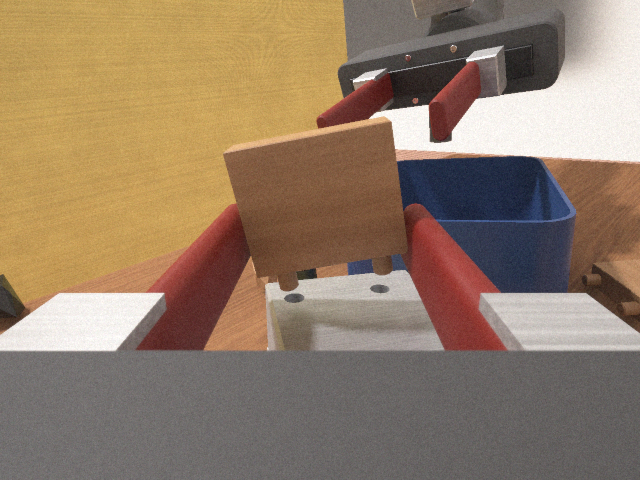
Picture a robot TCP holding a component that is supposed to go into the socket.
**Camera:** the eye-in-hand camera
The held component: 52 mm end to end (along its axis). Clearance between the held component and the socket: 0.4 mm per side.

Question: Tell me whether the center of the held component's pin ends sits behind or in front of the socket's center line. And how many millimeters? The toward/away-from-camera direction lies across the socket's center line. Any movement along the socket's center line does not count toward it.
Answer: 9.1 mm in front
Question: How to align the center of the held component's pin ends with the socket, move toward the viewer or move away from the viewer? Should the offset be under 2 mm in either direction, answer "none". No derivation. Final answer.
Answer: Away
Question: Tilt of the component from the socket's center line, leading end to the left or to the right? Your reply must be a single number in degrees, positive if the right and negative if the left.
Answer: 11
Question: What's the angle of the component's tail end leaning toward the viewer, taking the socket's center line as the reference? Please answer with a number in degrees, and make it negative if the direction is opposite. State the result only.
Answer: 2
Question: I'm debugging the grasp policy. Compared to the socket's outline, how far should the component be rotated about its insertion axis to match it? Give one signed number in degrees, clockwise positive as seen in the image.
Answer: -14°
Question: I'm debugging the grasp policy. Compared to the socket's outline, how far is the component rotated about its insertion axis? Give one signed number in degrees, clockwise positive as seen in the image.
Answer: 14°
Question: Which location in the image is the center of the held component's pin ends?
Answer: (336, 279)
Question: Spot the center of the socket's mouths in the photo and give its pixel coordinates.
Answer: (338, 293)
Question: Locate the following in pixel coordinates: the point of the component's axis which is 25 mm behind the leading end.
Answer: (323, 214)
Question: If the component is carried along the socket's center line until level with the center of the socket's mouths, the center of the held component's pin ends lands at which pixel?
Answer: (336, 304)
